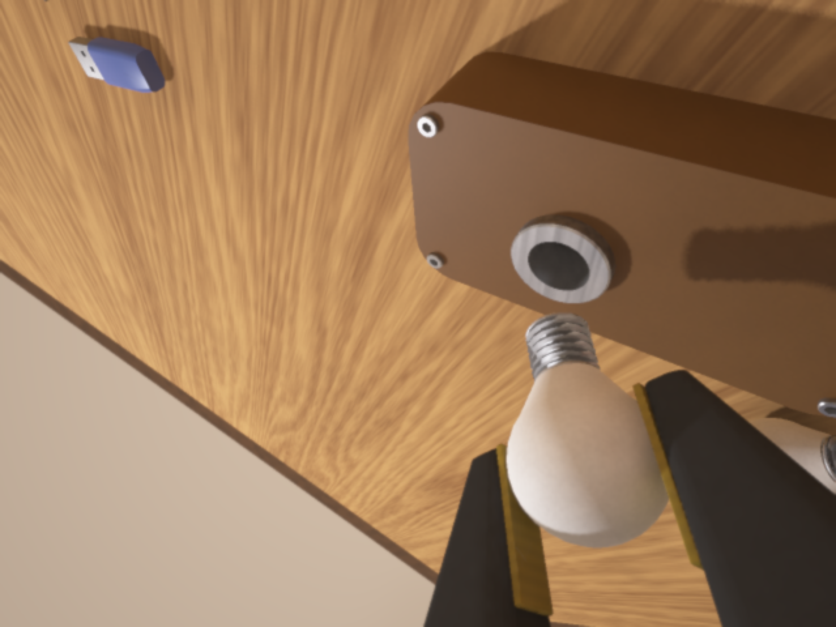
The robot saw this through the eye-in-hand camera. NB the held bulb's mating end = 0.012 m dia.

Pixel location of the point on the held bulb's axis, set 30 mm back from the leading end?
[591, 481]
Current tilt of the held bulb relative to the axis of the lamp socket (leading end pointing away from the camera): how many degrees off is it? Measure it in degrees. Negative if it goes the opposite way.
10
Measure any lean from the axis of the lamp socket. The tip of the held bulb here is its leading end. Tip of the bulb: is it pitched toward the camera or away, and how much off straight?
Away, 10°
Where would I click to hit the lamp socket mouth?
[557, 266]
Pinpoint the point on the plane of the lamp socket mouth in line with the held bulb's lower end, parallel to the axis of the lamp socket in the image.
[582, 281]
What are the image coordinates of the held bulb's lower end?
[556, 331]
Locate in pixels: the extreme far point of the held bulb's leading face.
[547, 349]
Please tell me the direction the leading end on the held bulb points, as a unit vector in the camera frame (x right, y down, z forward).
[-0.01, -0.74, 0.67]
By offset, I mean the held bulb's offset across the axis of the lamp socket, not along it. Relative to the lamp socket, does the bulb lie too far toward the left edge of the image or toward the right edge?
It lies too far toward the right edge.
